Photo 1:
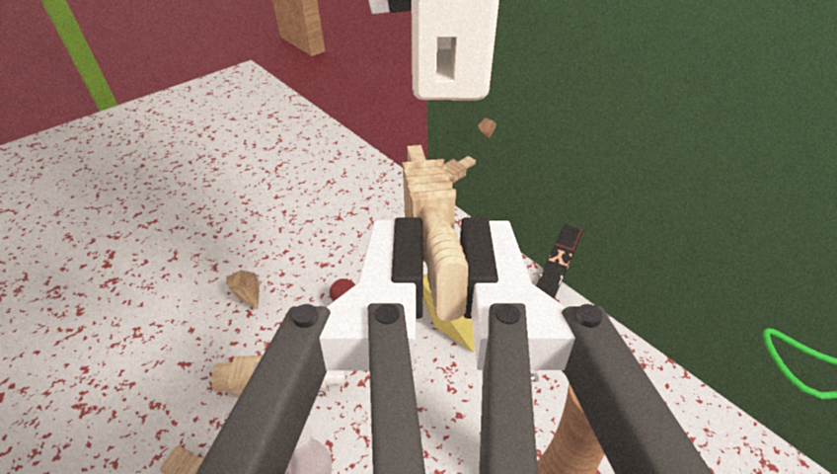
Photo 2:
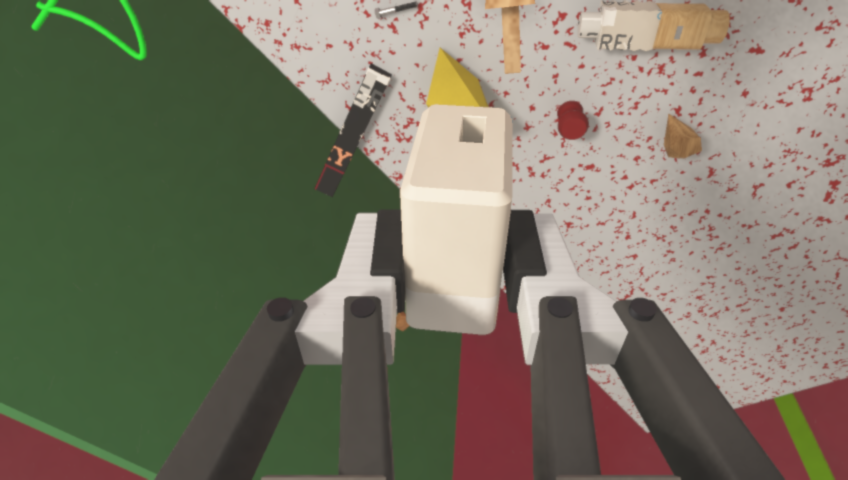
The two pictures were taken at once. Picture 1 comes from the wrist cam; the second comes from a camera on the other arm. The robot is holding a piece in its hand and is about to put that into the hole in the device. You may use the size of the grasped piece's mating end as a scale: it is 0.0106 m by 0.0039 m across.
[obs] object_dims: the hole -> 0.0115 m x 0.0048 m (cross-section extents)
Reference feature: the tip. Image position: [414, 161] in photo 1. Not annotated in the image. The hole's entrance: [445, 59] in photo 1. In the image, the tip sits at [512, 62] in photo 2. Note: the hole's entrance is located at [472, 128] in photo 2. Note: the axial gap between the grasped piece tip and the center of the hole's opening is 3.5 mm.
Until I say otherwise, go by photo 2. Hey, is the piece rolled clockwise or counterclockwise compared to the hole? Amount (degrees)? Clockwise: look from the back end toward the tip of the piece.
1° counterclockwise
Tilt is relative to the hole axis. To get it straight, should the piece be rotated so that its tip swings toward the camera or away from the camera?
Toward the camera
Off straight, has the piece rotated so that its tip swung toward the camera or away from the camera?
Away from the camera
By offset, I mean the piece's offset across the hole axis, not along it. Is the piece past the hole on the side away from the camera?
Yes
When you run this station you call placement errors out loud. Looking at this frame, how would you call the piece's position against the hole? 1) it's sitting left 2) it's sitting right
2
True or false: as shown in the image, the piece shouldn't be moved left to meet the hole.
False
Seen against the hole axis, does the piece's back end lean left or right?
Left
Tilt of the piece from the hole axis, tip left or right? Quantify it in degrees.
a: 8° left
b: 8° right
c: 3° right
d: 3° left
b
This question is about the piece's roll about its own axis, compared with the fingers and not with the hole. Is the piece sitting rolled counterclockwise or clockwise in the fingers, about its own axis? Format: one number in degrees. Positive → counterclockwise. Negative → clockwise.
1
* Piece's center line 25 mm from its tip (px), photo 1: [427, 207]
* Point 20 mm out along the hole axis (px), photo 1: [448, 100]
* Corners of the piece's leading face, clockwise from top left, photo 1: [407, 146], [420, 145], [420, 176], [408, 177]
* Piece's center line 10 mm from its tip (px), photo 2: [511, 23]
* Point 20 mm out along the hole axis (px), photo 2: [478, 32]
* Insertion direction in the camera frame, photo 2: [0.00, 0.75, 0.66]
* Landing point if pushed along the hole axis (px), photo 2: [511, 75]
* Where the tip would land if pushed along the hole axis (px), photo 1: [414, 154]
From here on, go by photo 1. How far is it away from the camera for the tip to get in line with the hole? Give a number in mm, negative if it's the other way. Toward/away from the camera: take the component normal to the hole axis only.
-29
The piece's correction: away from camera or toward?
Toward the camera.
